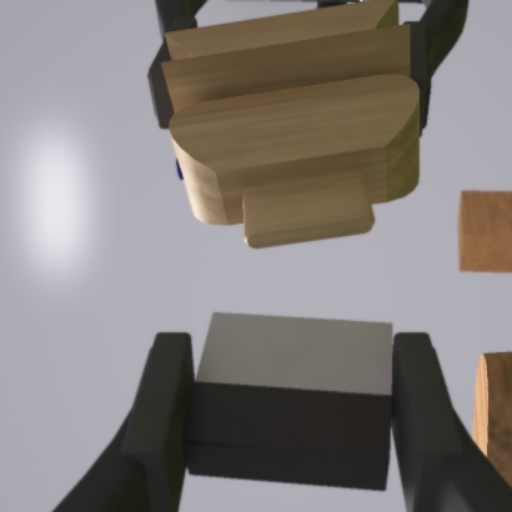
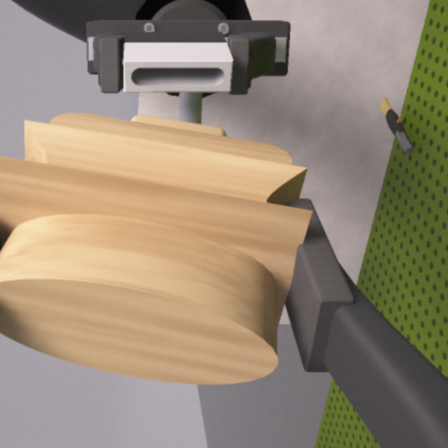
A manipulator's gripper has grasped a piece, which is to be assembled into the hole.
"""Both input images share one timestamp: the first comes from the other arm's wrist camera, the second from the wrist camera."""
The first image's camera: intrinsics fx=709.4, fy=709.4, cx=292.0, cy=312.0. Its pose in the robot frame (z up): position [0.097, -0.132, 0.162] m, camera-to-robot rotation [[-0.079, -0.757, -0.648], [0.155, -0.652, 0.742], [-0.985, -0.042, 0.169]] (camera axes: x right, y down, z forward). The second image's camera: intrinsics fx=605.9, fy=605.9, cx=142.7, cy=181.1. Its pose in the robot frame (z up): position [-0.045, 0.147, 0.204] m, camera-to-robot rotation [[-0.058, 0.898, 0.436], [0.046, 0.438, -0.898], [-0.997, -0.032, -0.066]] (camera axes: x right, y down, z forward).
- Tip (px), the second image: (179, 127)
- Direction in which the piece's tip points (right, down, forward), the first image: [0.07, 0.72, -0.69]
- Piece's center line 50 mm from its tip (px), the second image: (150, 229)
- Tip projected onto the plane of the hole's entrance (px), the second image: (175, 96)

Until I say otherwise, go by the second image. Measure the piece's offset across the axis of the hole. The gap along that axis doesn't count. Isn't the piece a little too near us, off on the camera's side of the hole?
No

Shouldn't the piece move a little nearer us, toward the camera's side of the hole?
Yes
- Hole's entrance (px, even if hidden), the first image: (302, 334)
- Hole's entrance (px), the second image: (177, 76)
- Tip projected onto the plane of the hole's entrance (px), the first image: (298, 310)
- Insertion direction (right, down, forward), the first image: [-0.11, 0.72, -0.69]

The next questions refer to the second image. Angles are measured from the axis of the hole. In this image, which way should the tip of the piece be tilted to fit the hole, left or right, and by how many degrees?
Left, 10.1 degrees

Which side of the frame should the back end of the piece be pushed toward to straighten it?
Right
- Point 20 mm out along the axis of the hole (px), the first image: (312, 264)

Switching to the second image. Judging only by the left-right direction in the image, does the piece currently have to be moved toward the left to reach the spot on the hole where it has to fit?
No

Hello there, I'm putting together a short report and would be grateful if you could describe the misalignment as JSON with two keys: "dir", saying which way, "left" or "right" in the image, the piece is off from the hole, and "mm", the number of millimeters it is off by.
{"dir": "left", "mm": 2}
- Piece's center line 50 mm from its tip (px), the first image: (293, 106)
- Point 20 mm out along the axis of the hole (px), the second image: (181, 103)

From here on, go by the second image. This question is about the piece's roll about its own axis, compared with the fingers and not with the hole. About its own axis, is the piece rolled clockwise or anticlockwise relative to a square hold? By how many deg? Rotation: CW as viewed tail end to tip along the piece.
Clockwise, 5.6°

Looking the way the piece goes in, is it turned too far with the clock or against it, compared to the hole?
With it

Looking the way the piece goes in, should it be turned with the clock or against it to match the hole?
Against it
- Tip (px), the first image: (309, 233)

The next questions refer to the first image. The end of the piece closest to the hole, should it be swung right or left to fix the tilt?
It should be swung left.

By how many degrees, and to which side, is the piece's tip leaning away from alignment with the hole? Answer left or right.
10.2 degrees, right

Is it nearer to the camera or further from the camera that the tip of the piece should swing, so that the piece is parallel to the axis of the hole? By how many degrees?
Further, 1.0°
